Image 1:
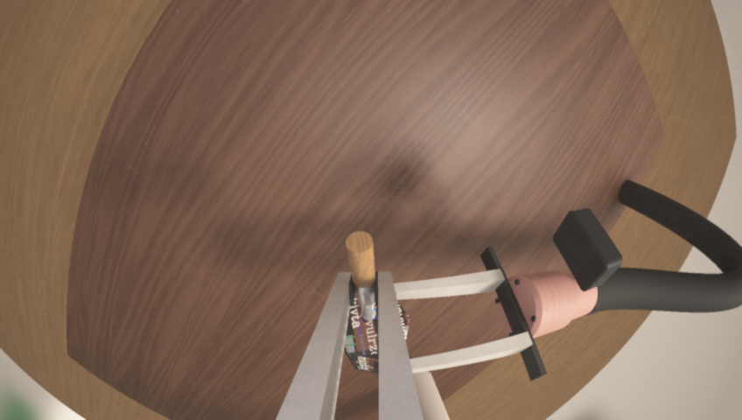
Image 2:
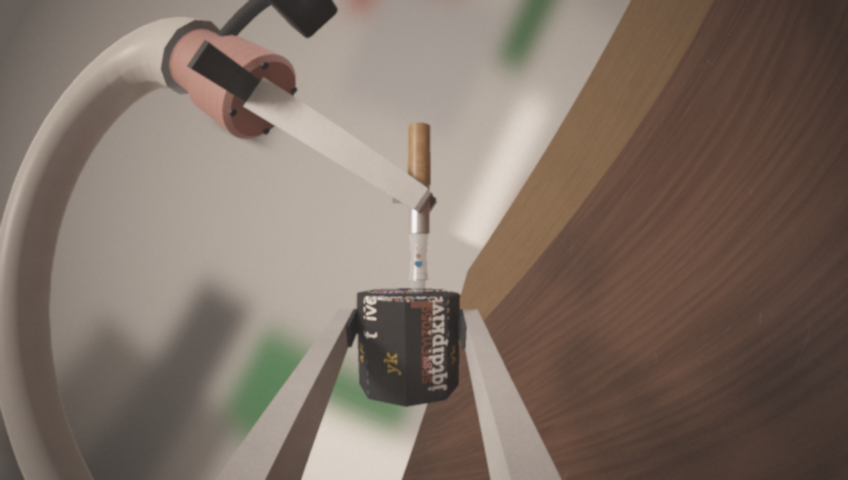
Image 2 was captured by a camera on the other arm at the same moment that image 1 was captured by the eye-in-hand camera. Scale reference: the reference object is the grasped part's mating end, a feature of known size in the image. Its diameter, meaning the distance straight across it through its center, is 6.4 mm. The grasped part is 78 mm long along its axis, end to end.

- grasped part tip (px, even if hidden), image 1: (368, 317)
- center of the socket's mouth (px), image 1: (367, 316)
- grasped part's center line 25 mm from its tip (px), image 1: (366, 300)
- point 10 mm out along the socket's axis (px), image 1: (366, 310)
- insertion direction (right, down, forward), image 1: [0.03, 0.68, 0.73]
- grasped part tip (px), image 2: (418, 292)
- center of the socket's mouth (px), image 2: (420, 292)
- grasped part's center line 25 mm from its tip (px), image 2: (418, 237)
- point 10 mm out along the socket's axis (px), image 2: (420, 270)
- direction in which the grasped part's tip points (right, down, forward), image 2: [0.00, 1.00, -0.05]
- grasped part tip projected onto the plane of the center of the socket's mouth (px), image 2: (418, 292)
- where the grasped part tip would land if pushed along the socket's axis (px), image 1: (369, 317)
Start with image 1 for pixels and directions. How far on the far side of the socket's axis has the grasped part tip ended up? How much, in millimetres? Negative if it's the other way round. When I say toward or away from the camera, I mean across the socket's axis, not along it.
-0.6
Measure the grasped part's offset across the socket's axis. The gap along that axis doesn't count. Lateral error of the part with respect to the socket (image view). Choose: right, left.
Right
